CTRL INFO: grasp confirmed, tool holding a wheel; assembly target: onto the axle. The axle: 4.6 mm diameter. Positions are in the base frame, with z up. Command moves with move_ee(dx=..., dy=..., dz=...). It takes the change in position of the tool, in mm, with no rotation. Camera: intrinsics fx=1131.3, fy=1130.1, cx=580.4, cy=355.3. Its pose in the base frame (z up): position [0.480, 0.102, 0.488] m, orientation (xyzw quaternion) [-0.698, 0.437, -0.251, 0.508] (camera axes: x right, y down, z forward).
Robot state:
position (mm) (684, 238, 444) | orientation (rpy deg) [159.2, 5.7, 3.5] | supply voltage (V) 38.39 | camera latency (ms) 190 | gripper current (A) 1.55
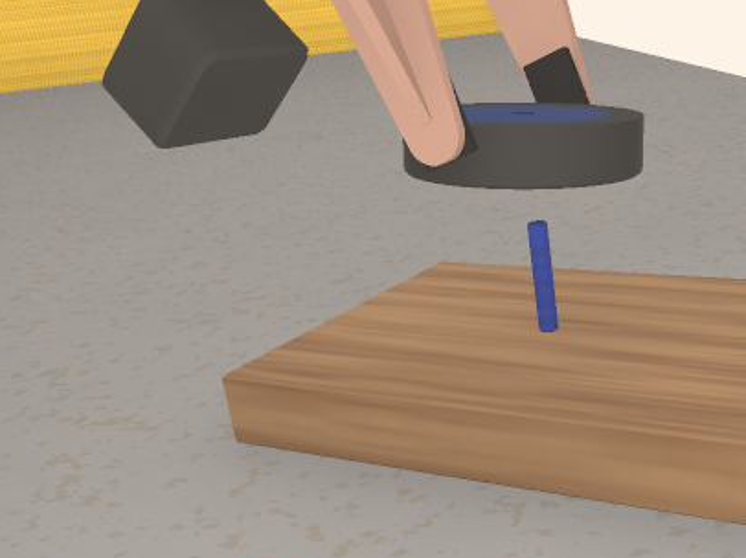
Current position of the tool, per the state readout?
(684, 238, 444)
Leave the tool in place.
move_ee(dx=0, dy=0, dz=0)
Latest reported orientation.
[159.2, 5.7, 3.5]
